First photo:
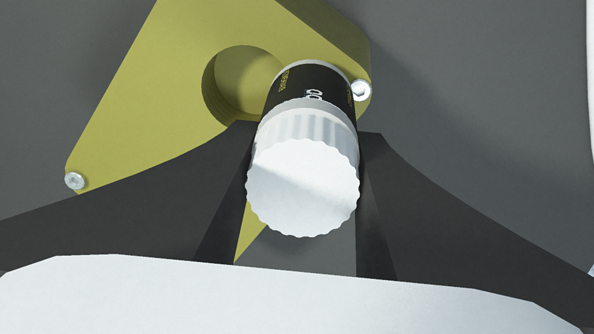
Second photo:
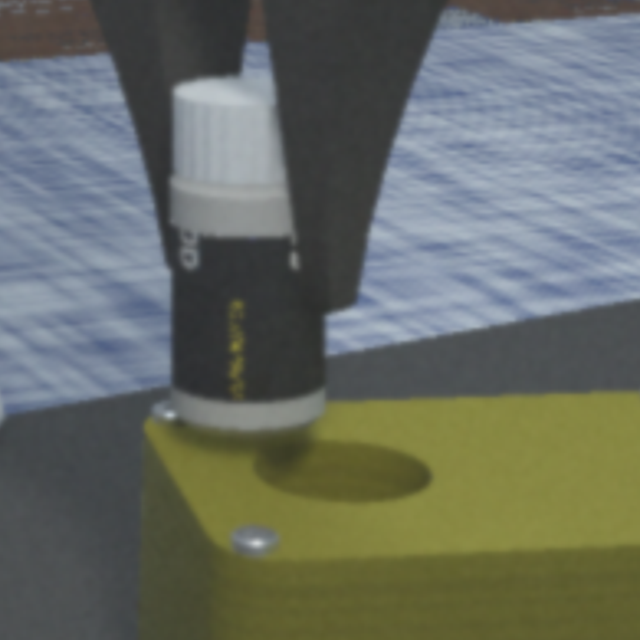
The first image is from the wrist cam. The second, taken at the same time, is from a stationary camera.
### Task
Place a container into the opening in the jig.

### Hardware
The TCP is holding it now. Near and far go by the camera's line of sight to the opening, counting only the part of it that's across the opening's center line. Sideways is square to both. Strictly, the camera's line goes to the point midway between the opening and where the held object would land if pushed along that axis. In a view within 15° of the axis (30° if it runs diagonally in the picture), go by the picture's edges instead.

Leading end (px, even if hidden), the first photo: [311, 98]
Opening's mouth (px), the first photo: [246, 91]
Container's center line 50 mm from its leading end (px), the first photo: [302, 186]
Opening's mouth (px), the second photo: [342, 470]
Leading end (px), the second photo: [248, 418]
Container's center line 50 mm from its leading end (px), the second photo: [247, 102]
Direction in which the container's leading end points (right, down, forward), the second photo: [0.01, 0.99, 0.13]
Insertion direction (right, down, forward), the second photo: [-0.03, 0.99, 0.16]
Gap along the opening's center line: 3.2 mm
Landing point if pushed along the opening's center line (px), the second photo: [247, 438]
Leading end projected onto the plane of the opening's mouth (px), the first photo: [312, 94]

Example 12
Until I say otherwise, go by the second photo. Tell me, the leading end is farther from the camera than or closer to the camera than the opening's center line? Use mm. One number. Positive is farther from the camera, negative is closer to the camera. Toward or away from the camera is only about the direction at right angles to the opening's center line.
12.4

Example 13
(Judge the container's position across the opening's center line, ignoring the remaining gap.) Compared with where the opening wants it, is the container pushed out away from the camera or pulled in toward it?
Pushed out

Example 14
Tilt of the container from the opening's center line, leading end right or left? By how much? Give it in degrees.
Right, 2°

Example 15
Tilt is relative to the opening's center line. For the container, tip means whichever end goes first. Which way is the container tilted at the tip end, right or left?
Right

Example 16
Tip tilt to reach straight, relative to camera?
2° away from the camera.

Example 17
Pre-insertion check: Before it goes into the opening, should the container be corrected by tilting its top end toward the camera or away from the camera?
Its top end should be tilted 2° toward the camera.

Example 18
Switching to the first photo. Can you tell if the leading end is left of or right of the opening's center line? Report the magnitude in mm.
Right, 17.9 mm
